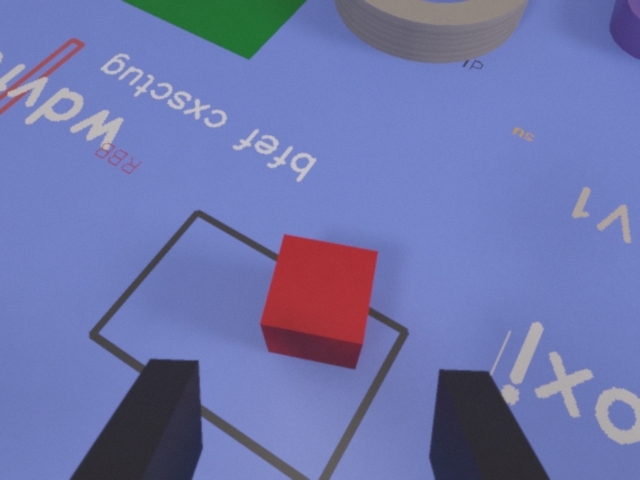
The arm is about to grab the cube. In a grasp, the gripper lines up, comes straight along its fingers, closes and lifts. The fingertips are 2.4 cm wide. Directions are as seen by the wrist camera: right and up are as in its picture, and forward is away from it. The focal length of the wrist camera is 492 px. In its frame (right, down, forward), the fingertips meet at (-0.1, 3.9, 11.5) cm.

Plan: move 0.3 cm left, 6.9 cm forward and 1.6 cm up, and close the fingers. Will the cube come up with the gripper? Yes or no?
Yes

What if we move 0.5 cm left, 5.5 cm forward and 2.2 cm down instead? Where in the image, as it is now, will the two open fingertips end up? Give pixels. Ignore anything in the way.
(225, 415) and (381, 421)

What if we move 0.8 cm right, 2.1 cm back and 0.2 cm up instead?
(216, 430) and (498, 440)

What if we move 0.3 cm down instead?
(201, 417) and (433, 426)

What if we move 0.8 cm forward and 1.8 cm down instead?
(209, 465) and (425, 473)

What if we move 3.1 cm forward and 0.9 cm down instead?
(226, 400) and (408, 406)
